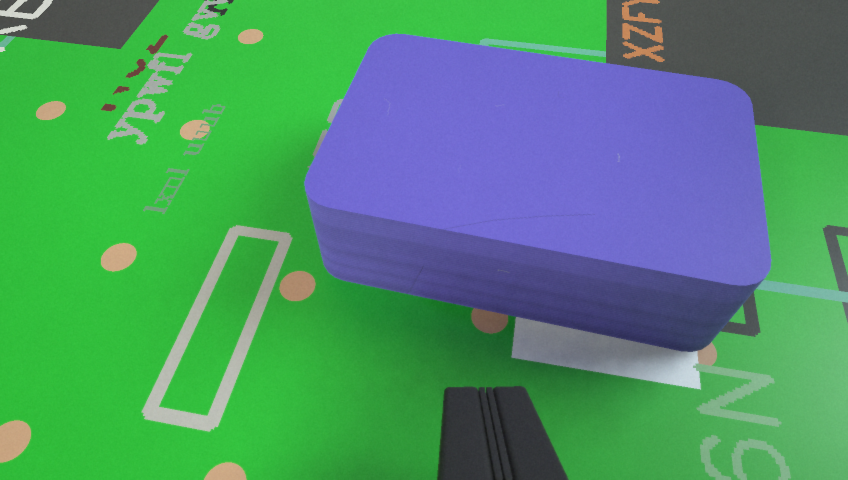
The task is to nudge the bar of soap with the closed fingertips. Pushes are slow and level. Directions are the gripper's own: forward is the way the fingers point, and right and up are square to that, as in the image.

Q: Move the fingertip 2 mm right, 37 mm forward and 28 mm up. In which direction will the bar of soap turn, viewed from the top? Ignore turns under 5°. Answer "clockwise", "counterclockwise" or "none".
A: clockwise
